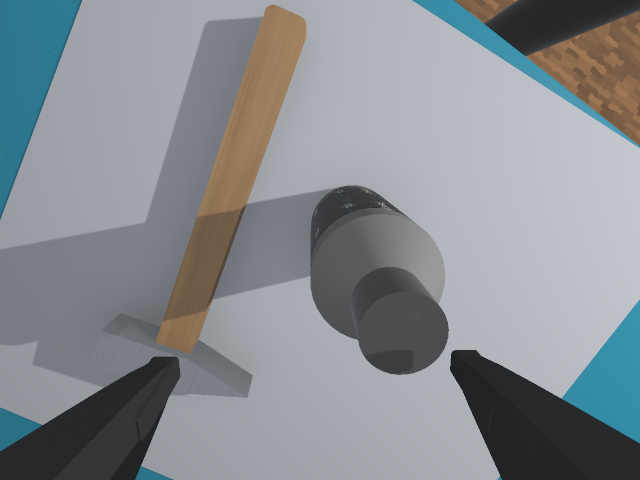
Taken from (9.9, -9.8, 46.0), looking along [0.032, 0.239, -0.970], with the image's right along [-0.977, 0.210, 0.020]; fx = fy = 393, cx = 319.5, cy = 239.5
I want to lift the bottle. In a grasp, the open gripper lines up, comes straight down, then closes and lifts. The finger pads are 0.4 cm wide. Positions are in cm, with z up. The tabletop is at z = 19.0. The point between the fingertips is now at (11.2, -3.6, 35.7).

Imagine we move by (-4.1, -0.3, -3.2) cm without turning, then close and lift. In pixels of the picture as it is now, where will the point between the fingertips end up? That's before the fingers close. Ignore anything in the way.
(423, 287)

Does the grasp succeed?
Yes
